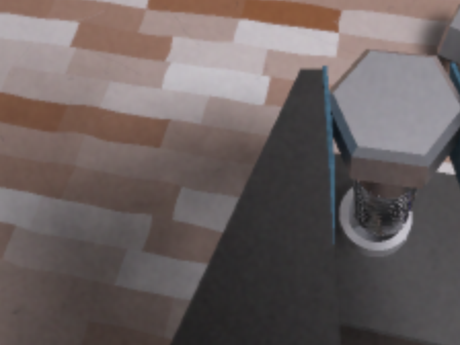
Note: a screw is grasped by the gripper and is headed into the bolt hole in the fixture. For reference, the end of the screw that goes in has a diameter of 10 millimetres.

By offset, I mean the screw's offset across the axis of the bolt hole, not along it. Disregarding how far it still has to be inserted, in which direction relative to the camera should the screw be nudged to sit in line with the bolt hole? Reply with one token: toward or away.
away
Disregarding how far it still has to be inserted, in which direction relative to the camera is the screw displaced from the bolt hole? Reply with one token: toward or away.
toward
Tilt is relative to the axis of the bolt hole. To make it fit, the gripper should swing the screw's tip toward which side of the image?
Left
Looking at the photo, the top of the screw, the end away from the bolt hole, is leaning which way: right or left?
left
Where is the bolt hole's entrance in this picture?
x=375, y=214
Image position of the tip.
x=381, y=209
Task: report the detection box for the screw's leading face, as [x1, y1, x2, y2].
[353, 183, 409, 236]
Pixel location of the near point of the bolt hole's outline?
x=369, y=241
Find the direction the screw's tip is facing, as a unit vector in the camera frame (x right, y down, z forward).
[0.10, 0.53, 0.84]
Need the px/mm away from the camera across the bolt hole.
4.8
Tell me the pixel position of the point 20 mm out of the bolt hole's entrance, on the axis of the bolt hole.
x=383, y=174
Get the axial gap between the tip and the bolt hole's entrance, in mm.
15
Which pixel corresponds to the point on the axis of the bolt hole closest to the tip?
x=381, y=186
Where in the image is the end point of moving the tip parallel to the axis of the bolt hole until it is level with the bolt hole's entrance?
x=375, y=235
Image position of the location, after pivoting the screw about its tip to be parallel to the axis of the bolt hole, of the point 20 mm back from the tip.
x=391, y=162
